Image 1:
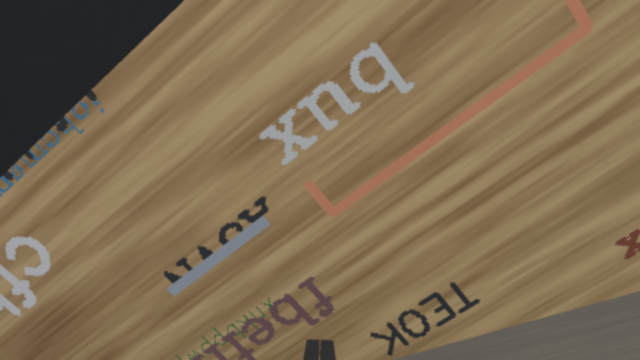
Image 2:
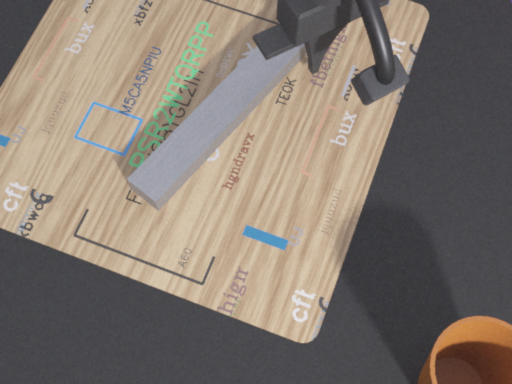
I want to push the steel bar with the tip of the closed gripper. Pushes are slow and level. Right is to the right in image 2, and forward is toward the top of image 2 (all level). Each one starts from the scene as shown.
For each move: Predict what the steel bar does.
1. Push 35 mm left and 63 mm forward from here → It slides, and turns counterclockwise by about 20° (seen from above).
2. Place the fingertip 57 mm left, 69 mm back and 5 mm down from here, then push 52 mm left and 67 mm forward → It slides, and turns clockwise by about 35° (seen from above).
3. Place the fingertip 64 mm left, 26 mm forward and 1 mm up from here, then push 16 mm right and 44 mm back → It slides, and turns clockwise by about 15° (seen from above).
